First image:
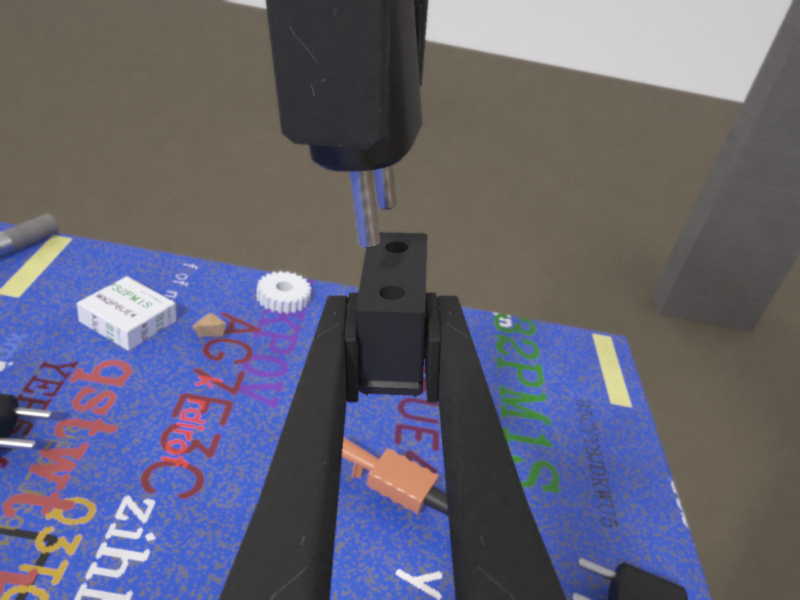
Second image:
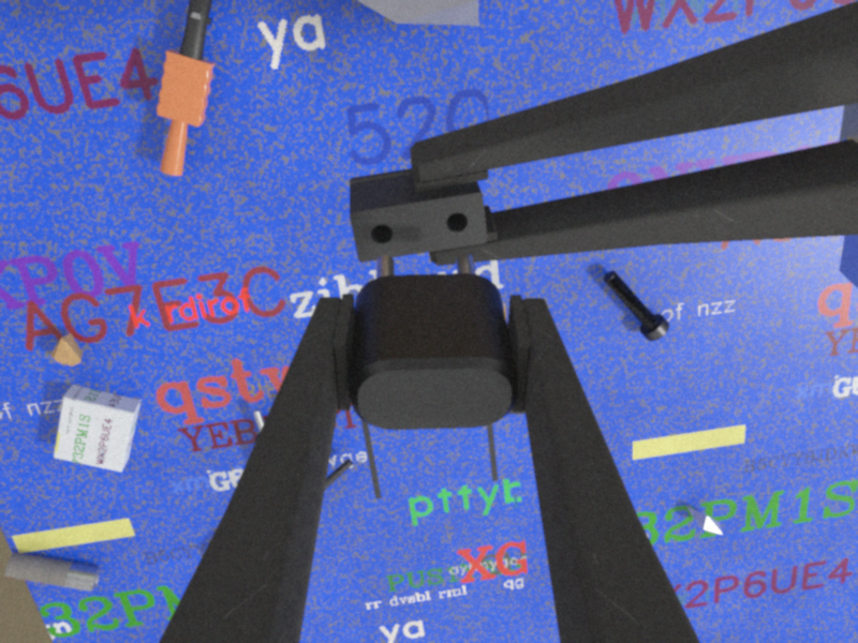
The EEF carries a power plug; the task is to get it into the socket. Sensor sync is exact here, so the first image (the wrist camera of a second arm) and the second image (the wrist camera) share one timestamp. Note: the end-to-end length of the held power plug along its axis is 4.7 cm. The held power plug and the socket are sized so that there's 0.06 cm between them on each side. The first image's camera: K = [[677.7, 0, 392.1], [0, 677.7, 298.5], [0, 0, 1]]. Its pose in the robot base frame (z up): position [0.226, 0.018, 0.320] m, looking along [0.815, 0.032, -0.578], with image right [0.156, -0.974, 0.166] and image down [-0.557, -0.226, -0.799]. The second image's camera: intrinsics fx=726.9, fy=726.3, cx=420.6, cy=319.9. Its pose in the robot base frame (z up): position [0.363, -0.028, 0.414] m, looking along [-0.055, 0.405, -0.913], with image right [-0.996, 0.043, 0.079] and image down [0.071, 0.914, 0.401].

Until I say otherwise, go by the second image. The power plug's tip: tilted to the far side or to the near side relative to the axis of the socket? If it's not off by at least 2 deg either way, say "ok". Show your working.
Tip at (425,260)
30 mm back along its center line: (430,343)
If it were straight, that would be at (437,331)
The difference has a component of 11.0 px to the far side
At about 3.95 px/mm, that's 11.0 / 3.95 = 2.8 mm
Its back end leans asin(2.8 / 30) = 5° that way, so its tip points to the near side
Final answer: Near side
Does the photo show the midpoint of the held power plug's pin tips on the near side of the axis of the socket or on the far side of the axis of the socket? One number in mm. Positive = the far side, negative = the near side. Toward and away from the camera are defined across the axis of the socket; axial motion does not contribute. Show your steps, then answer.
The second image: tip at (425,260), socket at (419,228)
The first image: tip at (379,224), socket at (394,268)
Let g be the gap along the axis, d the offset away from the second image's camera, and s the offset to the right in the second image
s ≈ -0.1 mm
In the second image it looks 7.8 mm out along the axis: 0.45 g + 0.89 d = 7.8
In the first image it looks 9.4 mm out along the axis: 0.85 g + 0.01 d - 0.53 s = 9.4
Solving: g = 11.0 mm, d = 3.2 mm
Final answer: 3.2
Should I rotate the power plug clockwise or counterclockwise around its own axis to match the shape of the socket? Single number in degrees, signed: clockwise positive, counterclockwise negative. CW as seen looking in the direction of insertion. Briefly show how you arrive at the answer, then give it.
Across its tip, its midline runs from (376,261) to (473,259)
Matched to the socket, that would run from (377,266) to (473,254)
So it's rolled about 7° clockwise
Final answer: -7
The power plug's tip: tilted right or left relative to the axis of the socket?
Right
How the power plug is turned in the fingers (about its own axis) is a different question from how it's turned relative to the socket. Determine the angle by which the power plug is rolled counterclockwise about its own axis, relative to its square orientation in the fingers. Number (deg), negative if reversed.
0
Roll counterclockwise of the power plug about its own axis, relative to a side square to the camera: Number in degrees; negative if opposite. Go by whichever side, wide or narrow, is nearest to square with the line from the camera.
-3
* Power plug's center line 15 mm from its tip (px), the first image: (371,156)
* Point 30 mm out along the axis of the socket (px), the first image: (394,138)
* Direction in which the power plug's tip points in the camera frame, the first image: [0.09, 0.86, 0.51]
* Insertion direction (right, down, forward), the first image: [0.00, 0.83, 0.56]
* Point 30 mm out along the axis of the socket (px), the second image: (431,290)
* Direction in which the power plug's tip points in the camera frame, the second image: [-0.04, -0.63, 0.77]
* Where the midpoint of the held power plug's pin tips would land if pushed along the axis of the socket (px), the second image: (421,239)
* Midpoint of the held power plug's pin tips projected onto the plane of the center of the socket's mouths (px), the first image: (379,268)
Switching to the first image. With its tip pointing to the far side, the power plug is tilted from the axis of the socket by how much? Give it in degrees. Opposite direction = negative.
-4
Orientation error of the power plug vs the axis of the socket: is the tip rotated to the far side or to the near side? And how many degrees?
Near side, 4 deg
